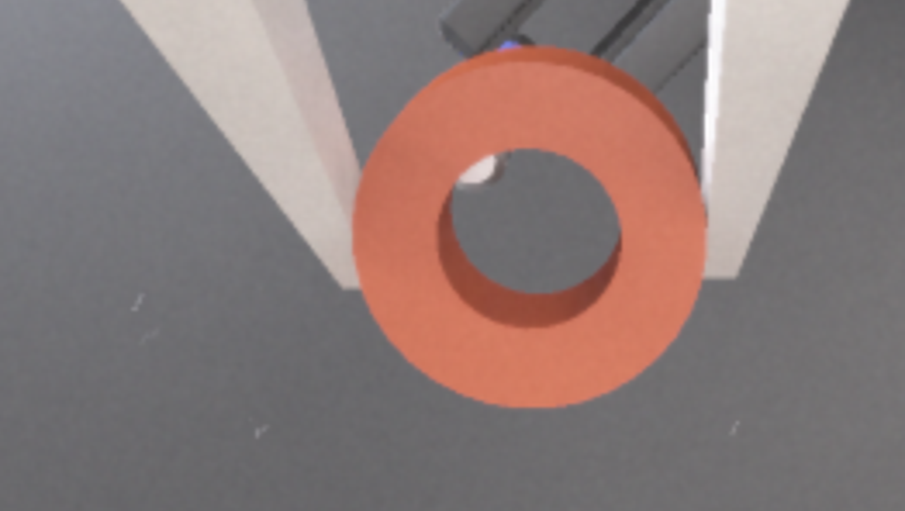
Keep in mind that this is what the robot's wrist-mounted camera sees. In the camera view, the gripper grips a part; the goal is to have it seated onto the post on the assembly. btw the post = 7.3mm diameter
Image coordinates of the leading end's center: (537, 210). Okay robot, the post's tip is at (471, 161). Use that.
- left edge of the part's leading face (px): (373, 209)
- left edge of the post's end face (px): (448, 161)
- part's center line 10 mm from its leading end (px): (531, 232)

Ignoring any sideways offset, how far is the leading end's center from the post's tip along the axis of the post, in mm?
Hard to tell when looking along the axis: roughly 0 to 11 mm. A look from the side would settle it.
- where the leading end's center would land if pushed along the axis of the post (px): (538, 201)
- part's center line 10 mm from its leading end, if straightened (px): (532, 235)

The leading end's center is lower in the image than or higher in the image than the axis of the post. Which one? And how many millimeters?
lower, 4.4 mm
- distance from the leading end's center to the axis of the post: 8.3 mm
